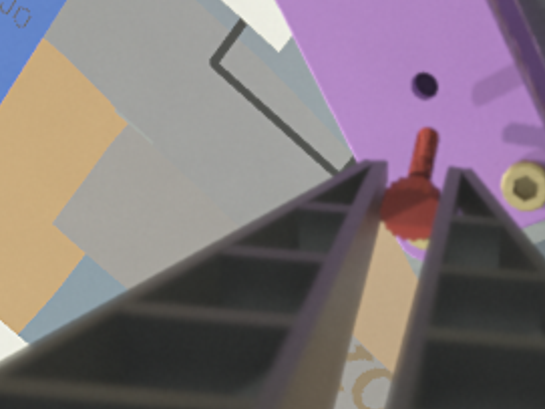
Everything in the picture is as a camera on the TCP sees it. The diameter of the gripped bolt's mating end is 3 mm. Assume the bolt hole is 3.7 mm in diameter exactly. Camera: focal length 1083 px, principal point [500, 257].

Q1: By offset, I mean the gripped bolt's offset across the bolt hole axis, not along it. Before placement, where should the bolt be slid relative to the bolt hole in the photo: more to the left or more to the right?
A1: It should be slid more to the left.
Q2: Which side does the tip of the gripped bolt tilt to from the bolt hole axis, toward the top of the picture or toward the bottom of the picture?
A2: Up
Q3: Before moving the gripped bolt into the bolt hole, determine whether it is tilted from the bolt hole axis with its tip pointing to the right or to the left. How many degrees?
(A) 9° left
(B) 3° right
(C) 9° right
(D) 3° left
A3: A
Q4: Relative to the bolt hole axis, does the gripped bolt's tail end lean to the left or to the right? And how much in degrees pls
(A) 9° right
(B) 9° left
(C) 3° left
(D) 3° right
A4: A
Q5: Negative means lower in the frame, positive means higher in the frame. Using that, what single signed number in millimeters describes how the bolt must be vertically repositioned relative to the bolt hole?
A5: +5.3 mm
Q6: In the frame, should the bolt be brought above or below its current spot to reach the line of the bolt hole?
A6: Above
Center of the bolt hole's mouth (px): [424, 86]
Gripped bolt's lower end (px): [428, 136]
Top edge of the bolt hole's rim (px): [424, 72]
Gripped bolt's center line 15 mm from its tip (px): [415, 197]
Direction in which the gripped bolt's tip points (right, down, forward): [0.05, -0.56, 0.83]
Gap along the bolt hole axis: 4.8 mm
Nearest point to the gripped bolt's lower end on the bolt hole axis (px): [413, 95]
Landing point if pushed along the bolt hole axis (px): [438, 126]
